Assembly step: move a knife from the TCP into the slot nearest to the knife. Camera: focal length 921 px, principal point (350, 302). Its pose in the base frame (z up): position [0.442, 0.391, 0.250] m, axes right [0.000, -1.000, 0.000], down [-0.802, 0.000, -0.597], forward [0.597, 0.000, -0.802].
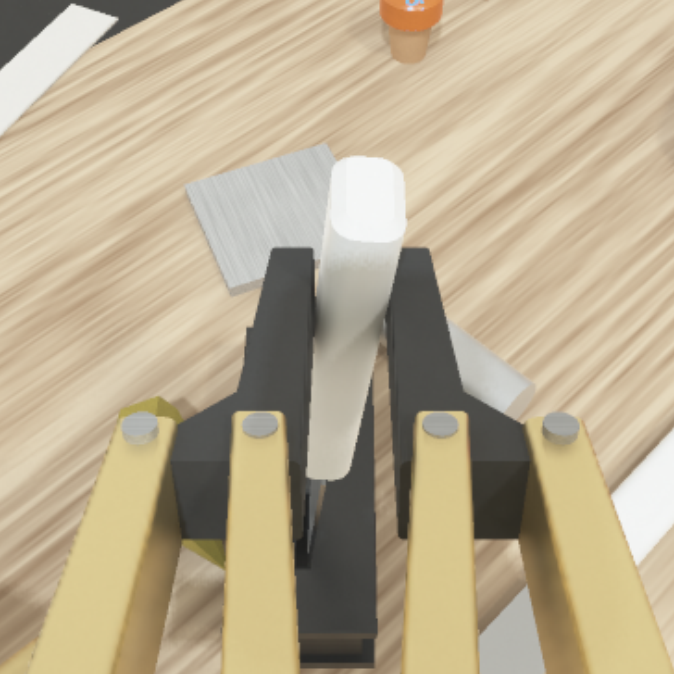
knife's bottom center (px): (309, 527)
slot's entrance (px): (302, 527)
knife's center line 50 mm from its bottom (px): (327, 428)
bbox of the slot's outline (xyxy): [294, 491, 309, 565]
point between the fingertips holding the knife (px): (350, 282)
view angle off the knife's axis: 24°
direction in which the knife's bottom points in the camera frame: [-0.11, 0.60, 0.79]
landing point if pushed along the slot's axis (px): (310, 529)
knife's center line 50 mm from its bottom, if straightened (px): (301, 430)
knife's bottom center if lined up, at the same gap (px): (302, 525)
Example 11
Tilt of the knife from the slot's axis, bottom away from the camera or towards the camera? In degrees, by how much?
0°
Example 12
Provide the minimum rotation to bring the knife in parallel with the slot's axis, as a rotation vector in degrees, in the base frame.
[-6, -1, 0]
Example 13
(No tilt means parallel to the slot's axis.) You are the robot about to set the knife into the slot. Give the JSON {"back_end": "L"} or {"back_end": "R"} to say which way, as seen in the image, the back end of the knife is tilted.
{"back_end": "R"}
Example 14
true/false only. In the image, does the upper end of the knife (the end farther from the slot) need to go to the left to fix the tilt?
true
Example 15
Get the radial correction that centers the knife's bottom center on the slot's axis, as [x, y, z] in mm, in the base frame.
[0.5, 1.9, 0.0]
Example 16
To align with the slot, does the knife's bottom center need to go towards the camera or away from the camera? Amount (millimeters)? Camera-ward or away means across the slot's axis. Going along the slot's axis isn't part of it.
away, 1 mm
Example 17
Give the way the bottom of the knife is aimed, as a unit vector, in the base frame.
[-0.01, 0.11, -0.99]
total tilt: 6°
